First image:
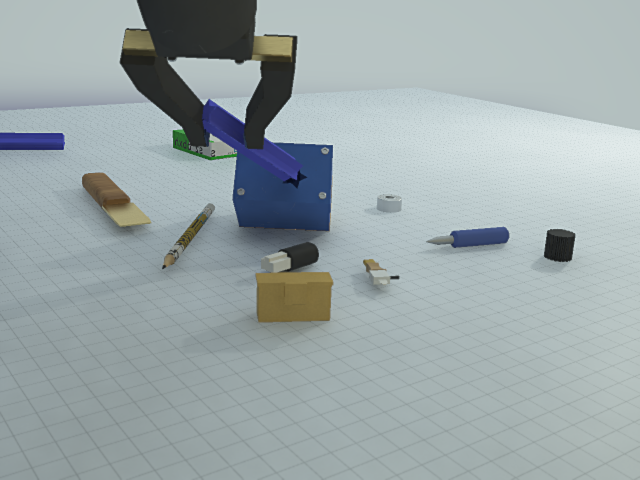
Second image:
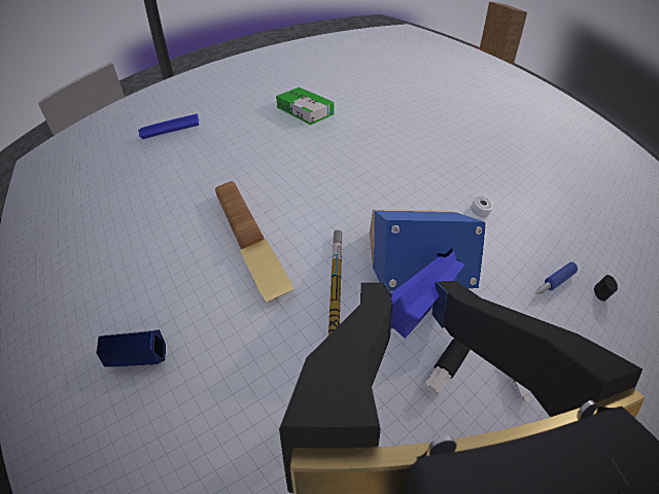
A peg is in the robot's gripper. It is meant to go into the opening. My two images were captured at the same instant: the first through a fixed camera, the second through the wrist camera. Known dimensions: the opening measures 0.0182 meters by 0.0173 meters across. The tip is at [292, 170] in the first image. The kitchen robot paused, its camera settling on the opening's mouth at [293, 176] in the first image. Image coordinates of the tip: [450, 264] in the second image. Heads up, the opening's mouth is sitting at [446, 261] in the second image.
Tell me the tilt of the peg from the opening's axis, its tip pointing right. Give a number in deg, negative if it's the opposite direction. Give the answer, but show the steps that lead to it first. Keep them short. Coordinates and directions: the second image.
Tip at [450, 264]
50 mm back along its center line: [426, 288]
If it were straight, that would be at [487, 293]
The difference has a component of 53.8 px left
At about 1.9 px/mm, that's 53.8 / 1.9 = 28.3 mm
Its tail end leans asin(28.3 / 50) = 34° that way, so its tip points right
Answer: +34
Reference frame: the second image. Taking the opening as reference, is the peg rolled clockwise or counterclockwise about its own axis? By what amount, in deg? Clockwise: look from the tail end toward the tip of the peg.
Counterclockwise, 10°
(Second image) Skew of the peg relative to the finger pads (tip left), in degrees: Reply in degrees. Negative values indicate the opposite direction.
-35
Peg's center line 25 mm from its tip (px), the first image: [270, 155]
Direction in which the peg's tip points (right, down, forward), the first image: [0.57, 0.33, 0.75]
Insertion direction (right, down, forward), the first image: [0.00, 0.36, 0.93]
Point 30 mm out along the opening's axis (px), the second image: [465, 275]
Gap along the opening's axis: 8.5 mm
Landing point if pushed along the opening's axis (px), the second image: [446, 261]
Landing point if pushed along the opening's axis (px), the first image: [293, 176]
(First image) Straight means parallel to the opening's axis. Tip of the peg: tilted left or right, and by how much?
Right by 34°
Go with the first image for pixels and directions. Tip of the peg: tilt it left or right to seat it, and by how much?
Left by 34°
